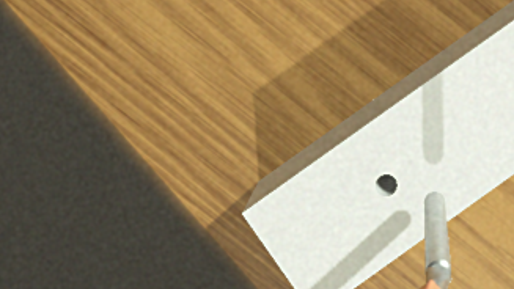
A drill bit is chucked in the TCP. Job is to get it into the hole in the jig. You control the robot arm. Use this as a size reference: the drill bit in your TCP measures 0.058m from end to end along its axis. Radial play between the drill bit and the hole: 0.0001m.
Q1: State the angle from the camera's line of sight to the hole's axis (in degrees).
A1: 22°
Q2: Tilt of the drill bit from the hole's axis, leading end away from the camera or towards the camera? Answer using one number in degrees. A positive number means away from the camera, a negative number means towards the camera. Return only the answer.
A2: 0
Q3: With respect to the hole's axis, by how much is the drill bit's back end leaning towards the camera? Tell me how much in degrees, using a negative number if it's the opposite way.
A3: 0
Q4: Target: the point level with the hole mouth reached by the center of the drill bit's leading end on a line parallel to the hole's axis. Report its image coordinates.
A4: x=433, y=189
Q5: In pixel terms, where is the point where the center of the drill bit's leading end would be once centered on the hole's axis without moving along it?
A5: x=385, y=196
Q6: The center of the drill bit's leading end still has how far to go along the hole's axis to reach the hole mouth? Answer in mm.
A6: 5.3 mm
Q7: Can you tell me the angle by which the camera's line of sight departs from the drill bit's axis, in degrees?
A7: 23°
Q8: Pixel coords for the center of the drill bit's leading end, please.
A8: x=434, y=201
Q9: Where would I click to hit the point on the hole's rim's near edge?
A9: x=386, y=174
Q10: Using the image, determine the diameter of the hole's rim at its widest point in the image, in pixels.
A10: 22 px
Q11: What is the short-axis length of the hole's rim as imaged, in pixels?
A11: 22 px
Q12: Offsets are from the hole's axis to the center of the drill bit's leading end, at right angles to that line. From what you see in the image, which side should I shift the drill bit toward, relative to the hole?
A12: The left
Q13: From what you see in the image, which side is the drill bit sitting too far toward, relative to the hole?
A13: The right
